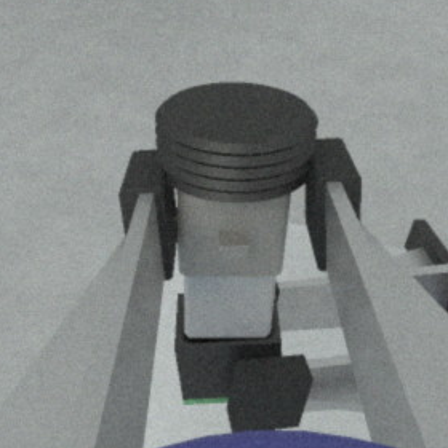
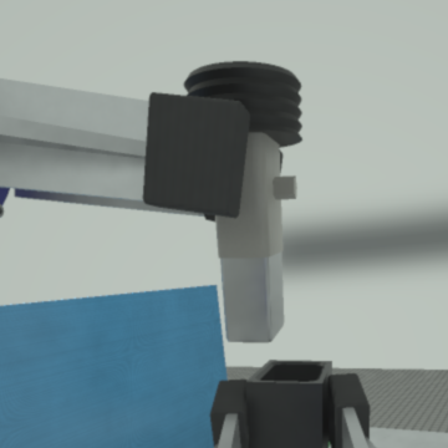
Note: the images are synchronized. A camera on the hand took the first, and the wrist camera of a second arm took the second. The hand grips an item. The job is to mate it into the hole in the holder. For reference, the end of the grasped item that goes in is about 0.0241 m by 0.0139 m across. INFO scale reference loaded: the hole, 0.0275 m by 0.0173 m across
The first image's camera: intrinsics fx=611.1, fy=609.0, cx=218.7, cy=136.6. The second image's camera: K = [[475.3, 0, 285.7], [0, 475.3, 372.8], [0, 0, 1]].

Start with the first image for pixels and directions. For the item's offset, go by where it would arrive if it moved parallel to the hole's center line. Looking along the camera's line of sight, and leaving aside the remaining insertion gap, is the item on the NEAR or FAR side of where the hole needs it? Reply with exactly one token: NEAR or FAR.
NEAR
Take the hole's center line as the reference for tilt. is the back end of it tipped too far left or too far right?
right
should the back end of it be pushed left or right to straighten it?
left
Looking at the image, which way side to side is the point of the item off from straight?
Left
